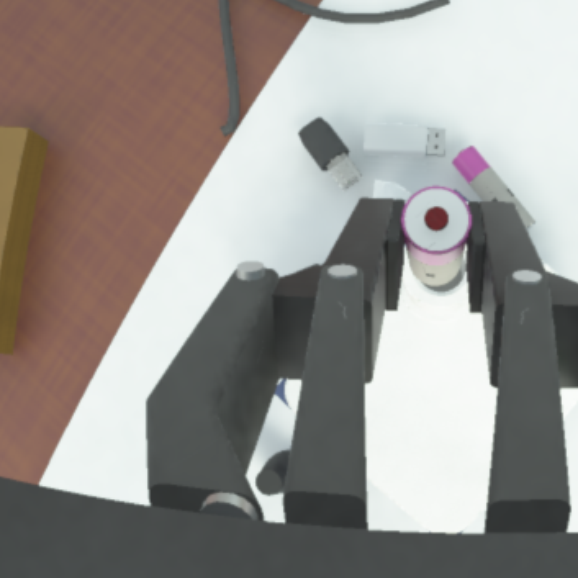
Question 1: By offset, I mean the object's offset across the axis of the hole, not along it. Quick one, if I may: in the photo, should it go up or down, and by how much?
Up, 0.9 mm
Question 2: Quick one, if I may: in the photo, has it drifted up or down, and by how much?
Down, 0.9 mm
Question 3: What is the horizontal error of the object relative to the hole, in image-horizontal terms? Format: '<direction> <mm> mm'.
left 1.9 mm
